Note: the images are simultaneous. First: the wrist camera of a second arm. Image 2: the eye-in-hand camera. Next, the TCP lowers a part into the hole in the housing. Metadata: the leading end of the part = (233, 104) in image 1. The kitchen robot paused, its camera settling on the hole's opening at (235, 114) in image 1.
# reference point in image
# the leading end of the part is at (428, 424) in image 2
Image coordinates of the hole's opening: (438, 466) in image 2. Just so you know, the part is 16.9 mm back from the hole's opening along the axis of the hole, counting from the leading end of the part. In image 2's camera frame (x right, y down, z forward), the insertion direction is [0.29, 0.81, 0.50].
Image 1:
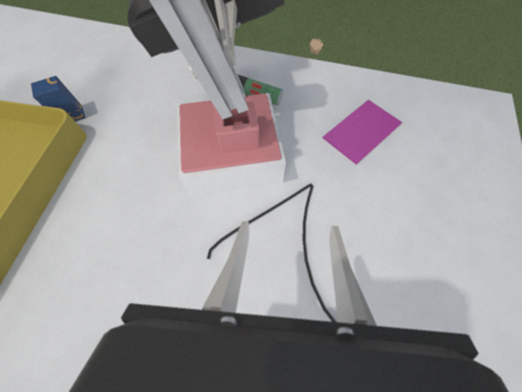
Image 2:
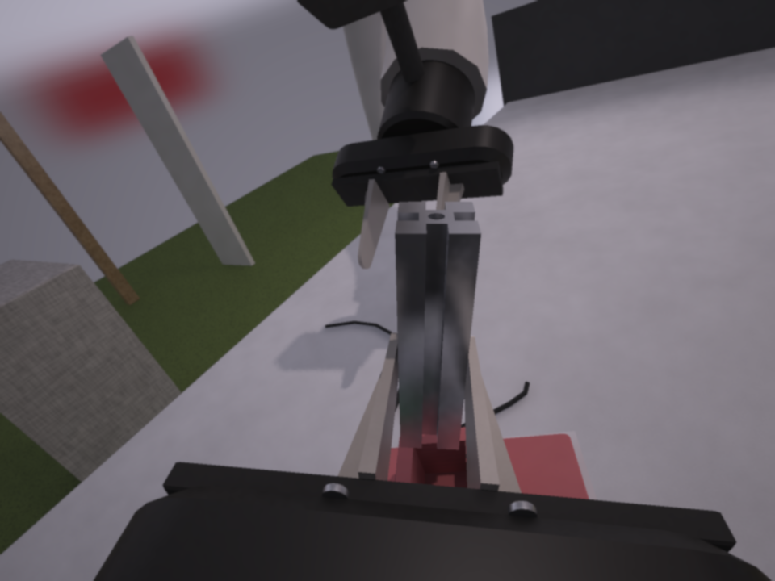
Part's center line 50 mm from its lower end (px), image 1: (200, 40)
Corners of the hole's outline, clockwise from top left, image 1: (220, 106), (246, 103), (249, 123), (223, 126)
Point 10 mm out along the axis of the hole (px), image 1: (233, 105)
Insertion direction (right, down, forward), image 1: [0.01, 0.43, 0.90]
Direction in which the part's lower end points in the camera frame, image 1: [0.26, 0.38, 0.89]
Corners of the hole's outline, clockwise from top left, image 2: (413, 444), (465, 440), (467, 492), (409, 495)
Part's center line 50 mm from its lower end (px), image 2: (432, 315)
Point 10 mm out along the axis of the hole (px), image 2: (432, 450)
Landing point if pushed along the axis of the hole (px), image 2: (439, 452)
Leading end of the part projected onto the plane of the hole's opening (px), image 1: (235, 120)
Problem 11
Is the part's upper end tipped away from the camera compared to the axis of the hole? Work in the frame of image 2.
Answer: No
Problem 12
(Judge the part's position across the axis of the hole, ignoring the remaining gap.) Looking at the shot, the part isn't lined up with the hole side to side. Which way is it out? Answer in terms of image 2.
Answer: Right
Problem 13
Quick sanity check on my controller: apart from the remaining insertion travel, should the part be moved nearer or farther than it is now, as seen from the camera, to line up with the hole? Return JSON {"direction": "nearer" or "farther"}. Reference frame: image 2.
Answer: {"direction": "nearer"}
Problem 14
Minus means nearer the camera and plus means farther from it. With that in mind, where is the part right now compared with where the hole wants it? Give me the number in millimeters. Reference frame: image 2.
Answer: +5.5 mm
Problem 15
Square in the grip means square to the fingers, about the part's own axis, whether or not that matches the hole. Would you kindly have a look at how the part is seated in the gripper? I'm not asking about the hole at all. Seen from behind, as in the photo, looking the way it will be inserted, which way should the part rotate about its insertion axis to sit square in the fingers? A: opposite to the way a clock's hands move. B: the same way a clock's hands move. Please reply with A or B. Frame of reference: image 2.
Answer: B
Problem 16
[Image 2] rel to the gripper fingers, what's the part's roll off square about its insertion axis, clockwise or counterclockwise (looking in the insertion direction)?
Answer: counterclockwise
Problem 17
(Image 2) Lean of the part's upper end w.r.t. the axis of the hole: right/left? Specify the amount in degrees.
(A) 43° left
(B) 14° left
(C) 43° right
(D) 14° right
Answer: D
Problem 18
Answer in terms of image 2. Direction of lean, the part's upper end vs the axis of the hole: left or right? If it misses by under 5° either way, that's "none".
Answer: Right
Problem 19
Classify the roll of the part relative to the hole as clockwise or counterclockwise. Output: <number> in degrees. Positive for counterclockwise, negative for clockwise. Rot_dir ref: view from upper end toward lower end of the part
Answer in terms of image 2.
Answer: 3
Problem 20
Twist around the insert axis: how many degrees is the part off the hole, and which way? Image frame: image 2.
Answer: 3°, counterclockwise
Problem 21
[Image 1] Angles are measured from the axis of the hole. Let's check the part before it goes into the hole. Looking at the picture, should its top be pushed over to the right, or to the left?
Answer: Right
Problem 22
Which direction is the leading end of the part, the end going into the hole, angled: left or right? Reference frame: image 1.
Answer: right
